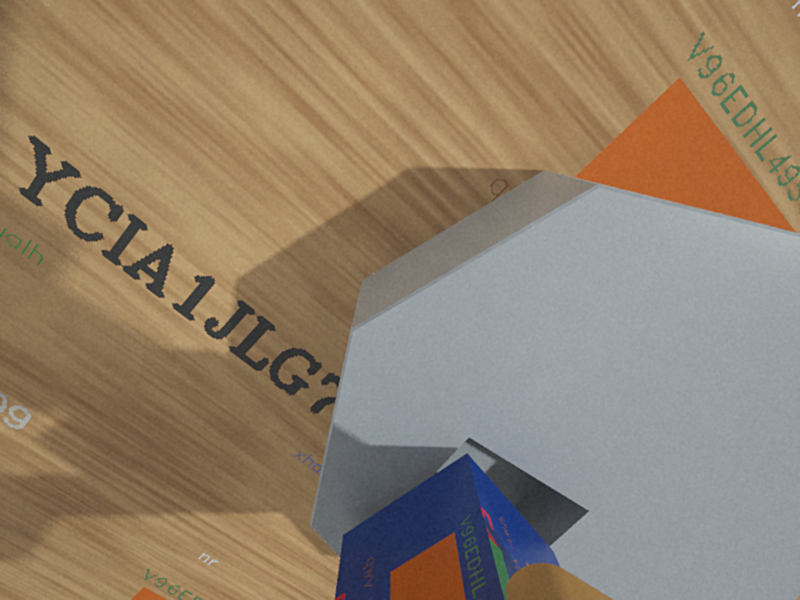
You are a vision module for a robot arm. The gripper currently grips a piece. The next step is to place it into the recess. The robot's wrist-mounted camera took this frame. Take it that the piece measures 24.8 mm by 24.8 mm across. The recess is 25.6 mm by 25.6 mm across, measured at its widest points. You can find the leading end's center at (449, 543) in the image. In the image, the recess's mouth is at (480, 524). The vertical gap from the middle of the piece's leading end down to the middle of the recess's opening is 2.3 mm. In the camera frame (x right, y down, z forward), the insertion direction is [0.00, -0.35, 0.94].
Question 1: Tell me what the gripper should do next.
Tilt the piece's tail end 3° away from the camera, pivoting on its leading end. Turn it 16° counterclockwise, as seen from its tail end. Shift the piece 6 mm right. Then slide it straight in.
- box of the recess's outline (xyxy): [374, 437, 589, 599]
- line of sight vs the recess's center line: 48°
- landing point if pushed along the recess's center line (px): (448, 531)
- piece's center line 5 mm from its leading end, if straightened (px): (453, 571)
